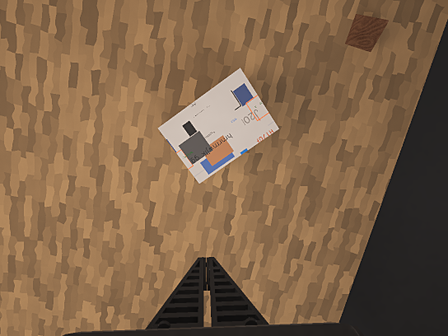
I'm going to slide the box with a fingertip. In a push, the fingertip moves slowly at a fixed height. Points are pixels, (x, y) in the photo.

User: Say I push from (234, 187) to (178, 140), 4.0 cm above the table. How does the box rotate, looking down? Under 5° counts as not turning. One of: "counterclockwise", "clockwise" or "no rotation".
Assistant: clockwise
